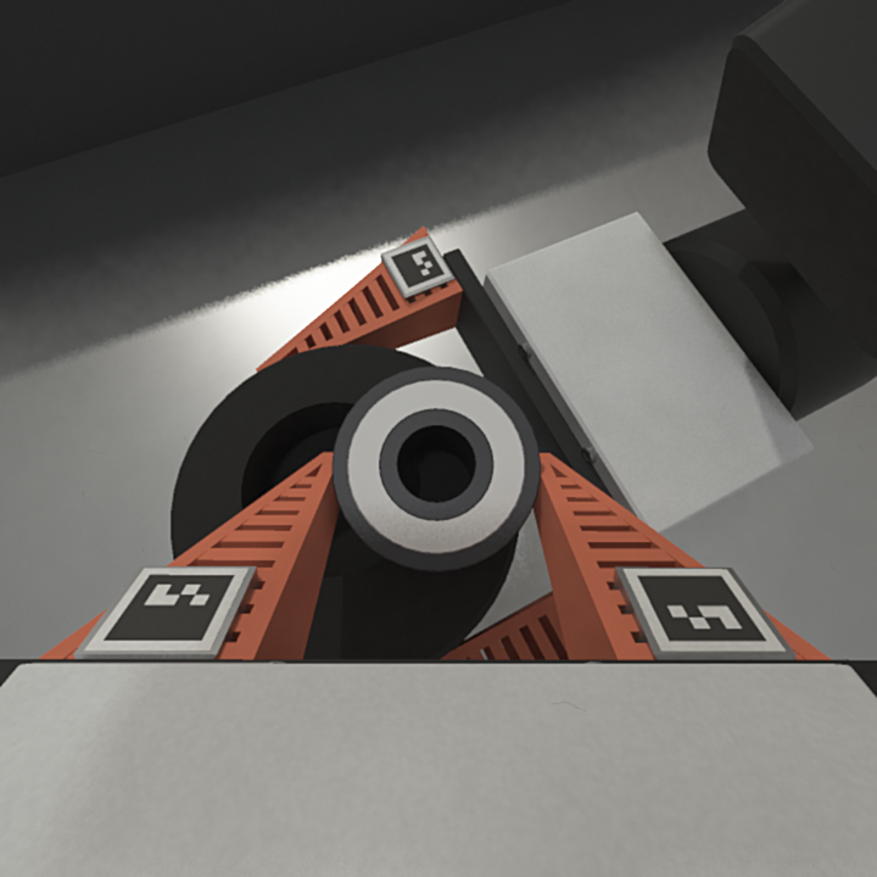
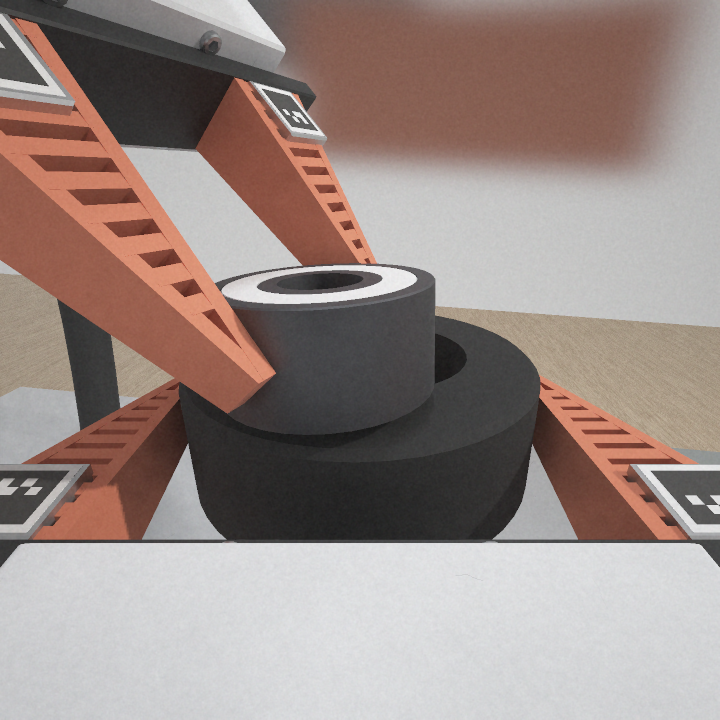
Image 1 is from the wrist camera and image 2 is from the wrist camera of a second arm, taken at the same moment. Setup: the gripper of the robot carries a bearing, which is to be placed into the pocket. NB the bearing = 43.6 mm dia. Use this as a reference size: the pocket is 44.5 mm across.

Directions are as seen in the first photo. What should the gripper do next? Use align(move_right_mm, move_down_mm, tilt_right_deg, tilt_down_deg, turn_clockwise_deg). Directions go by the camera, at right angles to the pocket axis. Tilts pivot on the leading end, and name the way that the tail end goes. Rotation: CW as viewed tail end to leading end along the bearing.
align(-26.1, 0.5, 1, -2, 0)
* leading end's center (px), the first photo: (436, 481)
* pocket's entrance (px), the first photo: (331, 485)
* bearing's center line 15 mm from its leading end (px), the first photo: (436, 468)
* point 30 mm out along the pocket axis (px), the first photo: (305, 453)
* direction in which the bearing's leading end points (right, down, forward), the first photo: [0.00, 0.25, 0.97]
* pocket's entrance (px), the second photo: (378, 352)
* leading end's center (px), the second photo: (328, 381)
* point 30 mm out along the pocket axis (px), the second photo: (378, 233)
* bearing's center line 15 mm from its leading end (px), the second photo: (322, 311)
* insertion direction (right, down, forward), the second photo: [0.02, 0.92, 0.38]
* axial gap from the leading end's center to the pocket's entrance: 3.1 mm
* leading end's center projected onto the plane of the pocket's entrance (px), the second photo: (328, 394)
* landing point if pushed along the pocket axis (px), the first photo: (436, 483)
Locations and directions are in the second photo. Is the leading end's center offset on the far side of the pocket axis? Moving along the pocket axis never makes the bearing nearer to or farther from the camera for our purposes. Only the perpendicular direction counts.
no
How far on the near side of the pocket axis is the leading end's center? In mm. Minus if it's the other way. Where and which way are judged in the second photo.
+23.3
